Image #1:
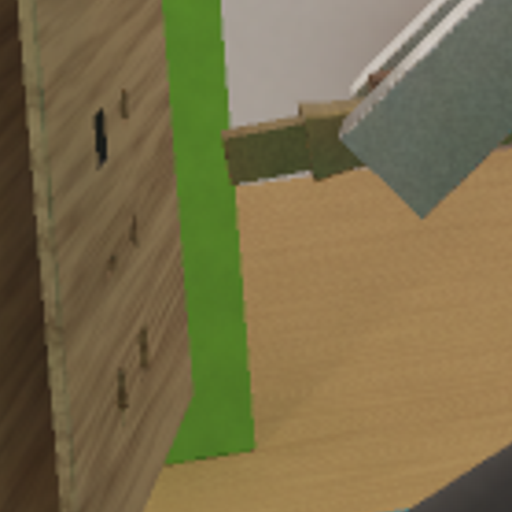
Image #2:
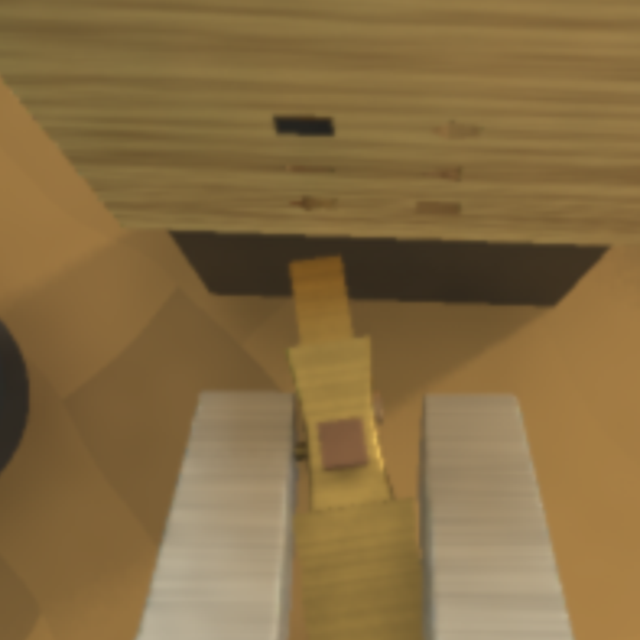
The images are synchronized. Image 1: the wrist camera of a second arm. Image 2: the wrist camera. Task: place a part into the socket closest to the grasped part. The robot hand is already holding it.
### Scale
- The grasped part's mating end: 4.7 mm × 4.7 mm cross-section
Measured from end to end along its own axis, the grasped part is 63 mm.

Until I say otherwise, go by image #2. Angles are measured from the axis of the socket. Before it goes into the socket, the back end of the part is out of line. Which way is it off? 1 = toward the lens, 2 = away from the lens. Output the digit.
1

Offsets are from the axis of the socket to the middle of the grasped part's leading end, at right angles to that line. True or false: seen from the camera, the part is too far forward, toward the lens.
False

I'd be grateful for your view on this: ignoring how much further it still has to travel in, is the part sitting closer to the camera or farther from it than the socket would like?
farther

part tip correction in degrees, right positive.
10

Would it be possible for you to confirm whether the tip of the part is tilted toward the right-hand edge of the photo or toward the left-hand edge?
It is tilted toward the left-hand edge.

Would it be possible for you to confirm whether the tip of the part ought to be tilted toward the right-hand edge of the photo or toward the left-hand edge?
It ought to be tilted toward the right-hand edge.

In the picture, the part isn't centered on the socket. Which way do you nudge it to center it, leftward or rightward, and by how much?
Leftward, 1.5 mm

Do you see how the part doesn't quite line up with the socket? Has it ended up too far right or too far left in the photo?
It's ended up too far right.

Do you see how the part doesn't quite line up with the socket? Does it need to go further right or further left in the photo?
It needs to go further left.
